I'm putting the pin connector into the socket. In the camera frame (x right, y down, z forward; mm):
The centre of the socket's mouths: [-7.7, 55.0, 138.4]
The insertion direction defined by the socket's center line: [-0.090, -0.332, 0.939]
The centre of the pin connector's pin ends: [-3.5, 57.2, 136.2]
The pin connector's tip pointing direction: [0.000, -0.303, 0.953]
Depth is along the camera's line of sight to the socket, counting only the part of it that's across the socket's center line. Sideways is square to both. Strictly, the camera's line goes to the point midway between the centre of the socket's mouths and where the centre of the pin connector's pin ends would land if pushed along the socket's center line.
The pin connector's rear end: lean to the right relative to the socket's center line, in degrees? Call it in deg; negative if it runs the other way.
-5

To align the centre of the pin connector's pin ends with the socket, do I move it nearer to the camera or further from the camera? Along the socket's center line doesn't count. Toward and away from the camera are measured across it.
nearer

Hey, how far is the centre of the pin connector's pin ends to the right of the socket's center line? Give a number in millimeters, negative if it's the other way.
+3.9

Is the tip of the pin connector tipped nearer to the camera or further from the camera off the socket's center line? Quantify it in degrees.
further, 2 deg
